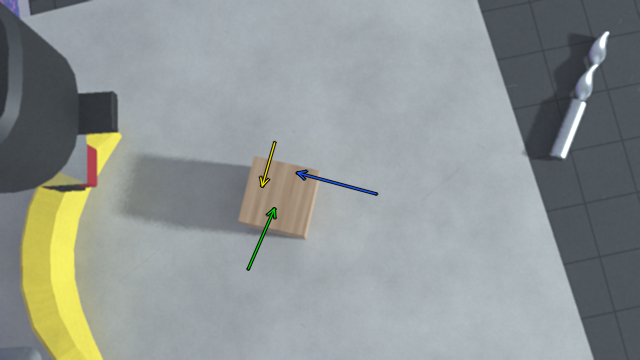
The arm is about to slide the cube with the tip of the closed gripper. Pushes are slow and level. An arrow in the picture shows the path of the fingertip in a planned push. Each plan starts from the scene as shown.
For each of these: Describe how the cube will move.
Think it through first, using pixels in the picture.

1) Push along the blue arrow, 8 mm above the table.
Center of mass: [281, 199]
Path: [376, 194] to [297, 173]
Looking along the push, its line passes 22 mm right of the center of mass.
Pushing on the right turns it counterclockwise.
Answer: It slides, and turns counterclockwise by about 40° (seen from above).

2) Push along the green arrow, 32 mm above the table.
Center of mass: [281, 199]
Path: [248, 269] to [274, 208]
The line of the push goes through the center of mass.
That leaves almost no lever to turn it.
Answer: It slides along with almost no turn.
